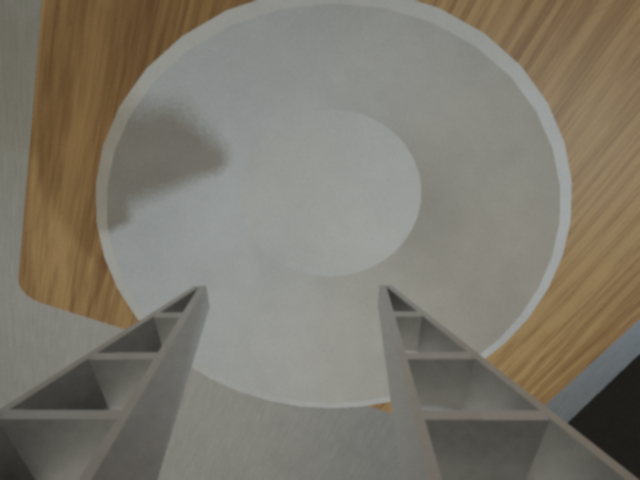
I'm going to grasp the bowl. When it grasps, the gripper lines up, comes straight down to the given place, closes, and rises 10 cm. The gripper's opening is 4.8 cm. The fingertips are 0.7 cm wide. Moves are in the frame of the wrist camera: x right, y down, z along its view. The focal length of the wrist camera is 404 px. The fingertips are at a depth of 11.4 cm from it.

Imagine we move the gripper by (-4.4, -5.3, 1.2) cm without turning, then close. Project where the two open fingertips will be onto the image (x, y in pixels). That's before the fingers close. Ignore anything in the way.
(78, 121) and (231, 119)

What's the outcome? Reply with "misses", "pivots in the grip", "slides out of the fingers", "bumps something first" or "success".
pivots in the grip

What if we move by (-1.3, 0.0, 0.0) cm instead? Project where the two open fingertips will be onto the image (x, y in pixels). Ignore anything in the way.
(162, 296) and (332, 295)

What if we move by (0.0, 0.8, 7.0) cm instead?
(250, 291) and (356, 291)

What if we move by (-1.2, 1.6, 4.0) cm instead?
(204, 324) and (330, 324)

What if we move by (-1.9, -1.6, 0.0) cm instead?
(142, 238) and (312, 237)

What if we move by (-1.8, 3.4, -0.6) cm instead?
(134, 425) and (314, 425)

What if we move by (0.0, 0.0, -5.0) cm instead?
(120, 340) and (424, 339)

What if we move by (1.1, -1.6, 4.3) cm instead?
(267, 240) and (391, 240)

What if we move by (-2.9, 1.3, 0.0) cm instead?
(105, 341) and (275, 341)
